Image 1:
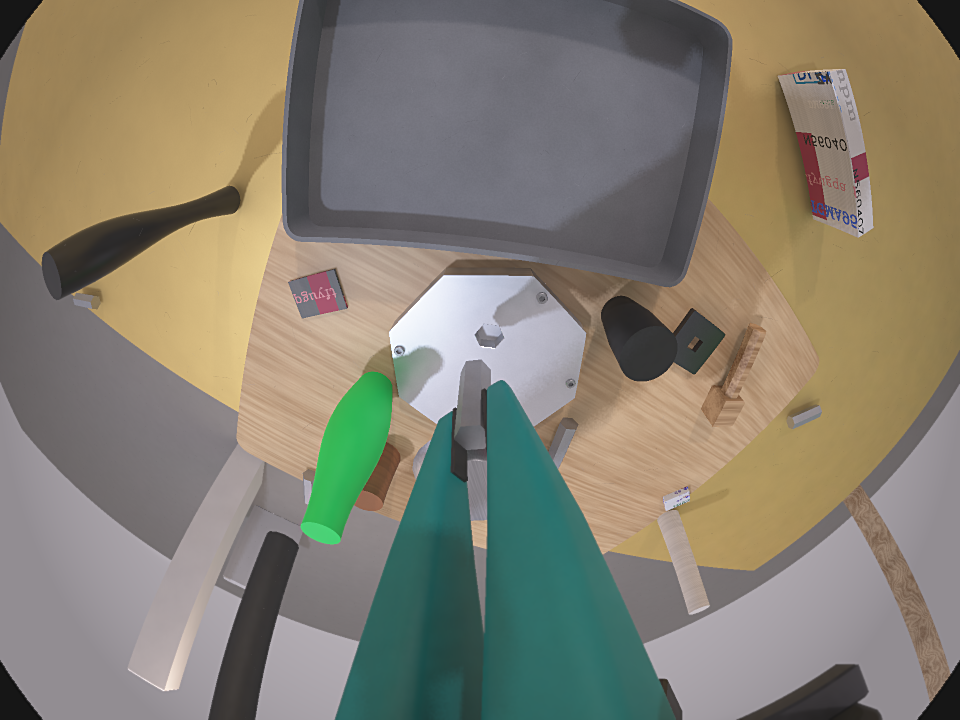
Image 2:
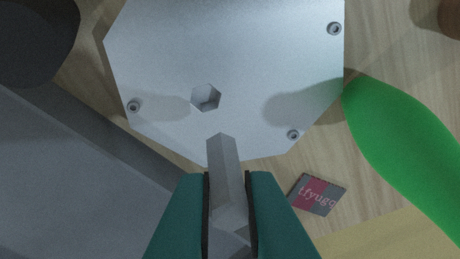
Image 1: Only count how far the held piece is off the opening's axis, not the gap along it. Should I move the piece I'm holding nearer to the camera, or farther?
I should move it farther.

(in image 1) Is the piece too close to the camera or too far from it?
Too close

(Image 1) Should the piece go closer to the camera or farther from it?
Farther

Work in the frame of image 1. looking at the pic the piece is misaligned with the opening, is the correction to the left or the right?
to the right

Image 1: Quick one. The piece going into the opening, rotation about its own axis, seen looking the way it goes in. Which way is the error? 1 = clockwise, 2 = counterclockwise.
2

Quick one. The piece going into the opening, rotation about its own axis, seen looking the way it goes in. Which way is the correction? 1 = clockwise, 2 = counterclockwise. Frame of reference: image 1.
1
